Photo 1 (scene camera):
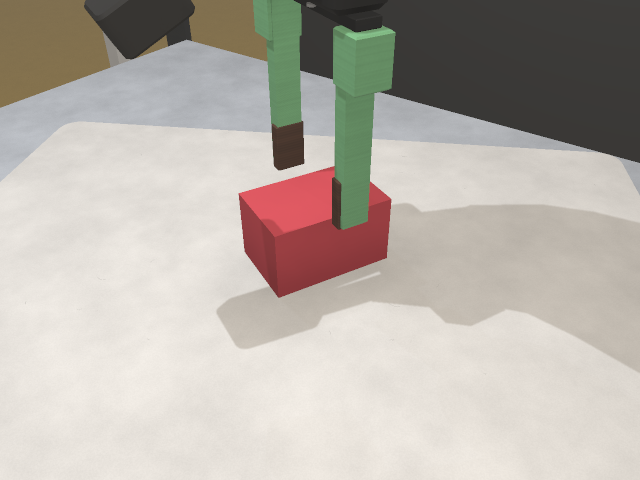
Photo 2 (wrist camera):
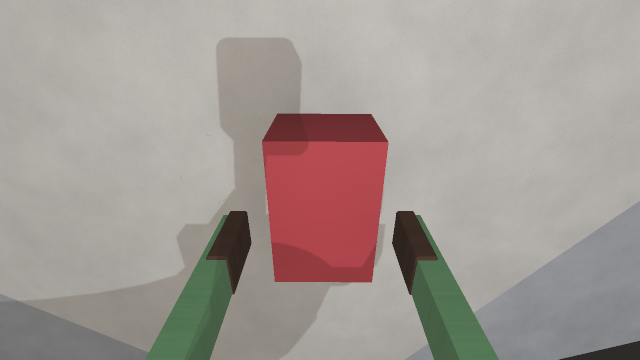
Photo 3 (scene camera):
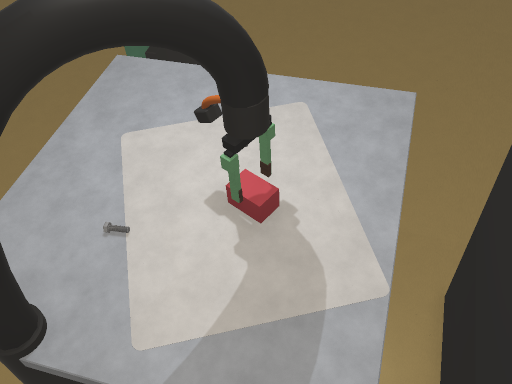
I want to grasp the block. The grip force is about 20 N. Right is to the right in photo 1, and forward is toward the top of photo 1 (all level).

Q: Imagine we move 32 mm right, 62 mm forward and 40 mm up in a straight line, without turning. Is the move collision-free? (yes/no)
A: yes
